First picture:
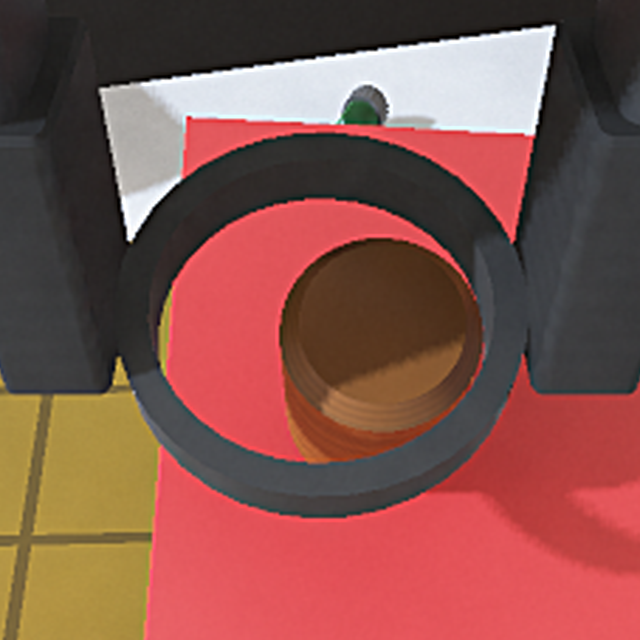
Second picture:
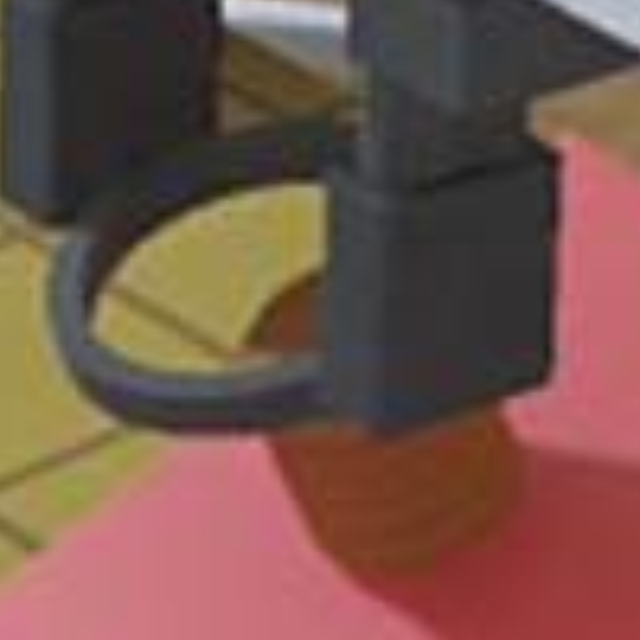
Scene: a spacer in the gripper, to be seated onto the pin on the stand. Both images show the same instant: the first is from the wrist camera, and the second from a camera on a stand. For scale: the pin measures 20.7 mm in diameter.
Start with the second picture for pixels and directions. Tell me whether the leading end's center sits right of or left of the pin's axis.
Left
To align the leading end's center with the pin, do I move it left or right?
Right
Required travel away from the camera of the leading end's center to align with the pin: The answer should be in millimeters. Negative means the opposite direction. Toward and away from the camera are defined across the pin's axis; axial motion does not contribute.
-4
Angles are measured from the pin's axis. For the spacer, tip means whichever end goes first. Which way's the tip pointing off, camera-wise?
Toward the camera.
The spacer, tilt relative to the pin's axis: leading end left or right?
Left
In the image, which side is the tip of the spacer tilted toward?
Left
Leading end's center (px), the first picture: [321, 337]
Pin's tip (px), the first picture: [382, 323]
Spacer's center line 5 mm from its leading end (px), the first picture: [321, 304]
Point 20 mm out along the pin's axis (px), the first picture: [400, 190]
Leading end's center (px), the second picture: [264, 299]
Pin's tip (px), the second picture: [338, 325]
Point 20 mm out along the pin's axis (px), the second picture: [264, 162]
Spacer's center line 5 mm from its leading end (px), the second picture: [251, 255]
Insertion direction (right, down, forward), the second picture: [0.36, 0.78, 0.52]
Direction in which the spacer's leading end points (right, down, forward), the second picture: [0.27, 0.84, 0.47]
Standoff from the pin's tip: 2 mm
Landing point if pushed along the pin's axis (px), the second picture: [273, 318]
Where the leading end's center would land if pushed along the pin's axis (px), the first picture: [321, 349]
